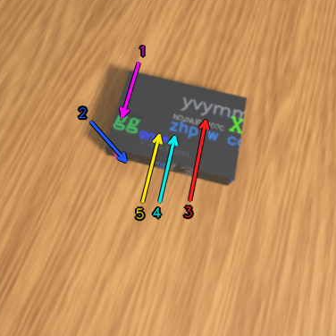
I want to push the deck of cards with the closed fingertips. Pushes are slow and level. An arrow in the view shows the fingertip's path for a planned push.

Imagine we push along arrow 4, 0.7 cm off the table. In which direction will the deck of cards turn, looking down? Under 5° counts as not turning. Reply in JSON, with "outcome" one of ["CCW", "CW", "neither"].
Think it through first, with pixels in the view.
The push goes from (159, 201) to (174, 137).
In the view, it goes mostly up.
The center of mass is at (176, 126).
The push's line passes through the center of mass.
Pushing up, through the center of mass, slides it with almost no turn.
Answer: {"outcome": "neither"}
